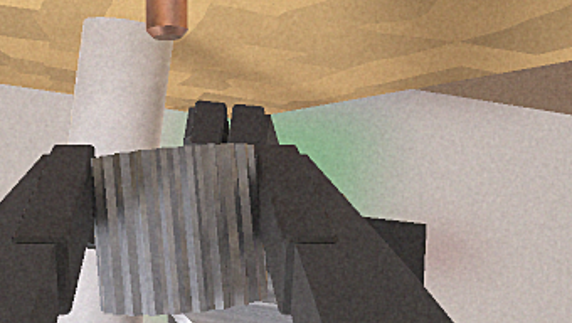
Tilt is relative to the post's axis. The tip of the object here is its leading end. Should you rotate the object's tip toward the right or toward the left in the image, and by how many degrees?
Toward the right, 4°

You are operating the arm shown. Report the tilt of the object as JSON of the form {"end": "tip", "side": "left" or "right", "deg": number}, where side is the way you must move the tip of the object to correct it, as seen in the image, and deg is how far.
{"end": "tip", "side": "right", "deg": 4}

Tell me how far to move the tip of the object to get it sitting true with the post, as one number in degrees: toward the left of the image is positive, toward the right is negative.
-4°

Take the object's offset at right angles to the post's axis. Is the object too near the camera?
Yes

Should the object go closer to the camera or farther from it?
Farther

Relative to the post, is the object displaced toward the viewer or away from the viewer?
Toward the viewer
